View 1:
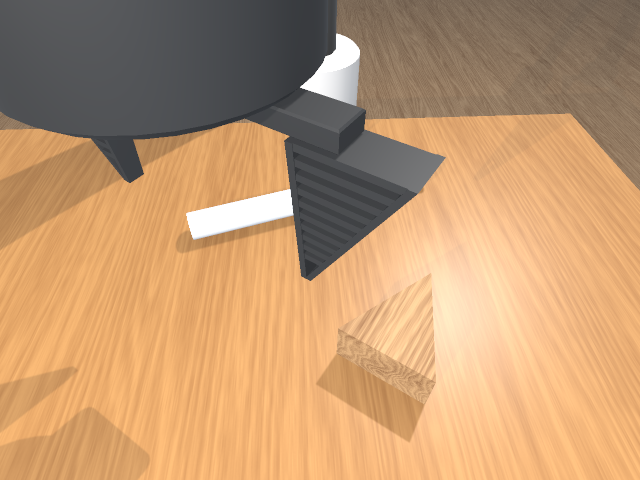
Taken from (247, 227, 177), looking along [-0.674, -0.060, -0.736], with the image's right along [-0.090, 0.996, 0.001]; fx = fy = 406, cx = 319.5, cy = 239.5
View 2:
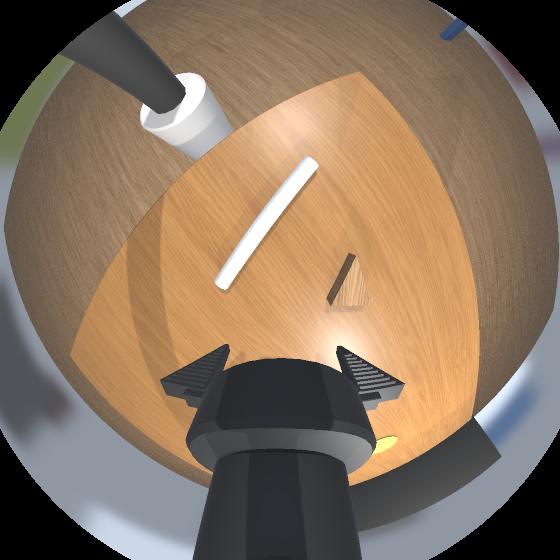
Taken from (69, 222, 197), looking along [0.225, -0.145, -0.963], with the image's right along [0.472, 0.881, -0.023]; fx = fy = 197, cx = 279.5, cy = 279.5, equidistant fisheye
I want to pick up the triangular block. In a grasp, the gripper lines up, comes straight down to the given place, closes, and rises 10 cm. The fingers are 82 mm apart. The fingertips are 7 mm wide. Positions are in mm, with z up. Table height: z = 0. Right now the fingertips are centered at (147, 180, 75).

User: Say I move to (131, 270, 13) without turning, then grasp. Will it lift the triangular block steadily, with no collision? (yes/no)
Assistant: yes
